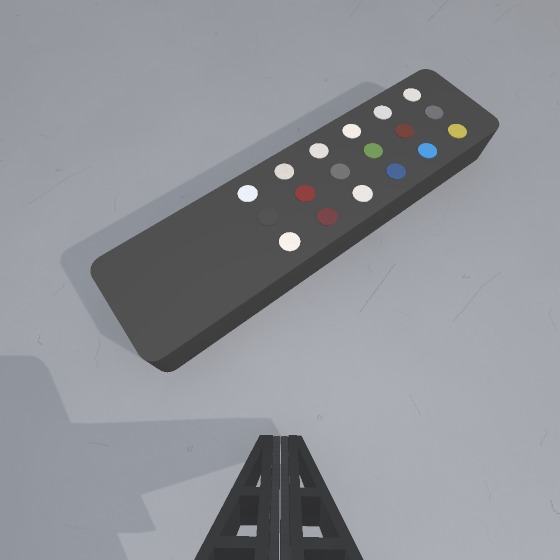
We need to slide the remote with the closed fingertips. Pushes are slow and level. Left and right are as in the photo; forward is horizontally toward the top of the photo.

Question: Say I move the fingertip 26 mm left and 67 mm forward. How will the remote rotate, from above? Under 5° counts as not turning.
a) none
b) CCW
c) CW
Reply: c

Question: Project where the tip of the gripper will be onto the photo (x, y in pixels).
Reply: [208, 242]

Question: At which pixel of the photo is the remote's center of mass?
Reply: [312, 202]

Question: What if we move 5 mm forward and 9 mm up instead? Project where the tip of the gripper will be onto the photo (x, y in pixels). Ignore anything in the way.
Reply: [280, 424]
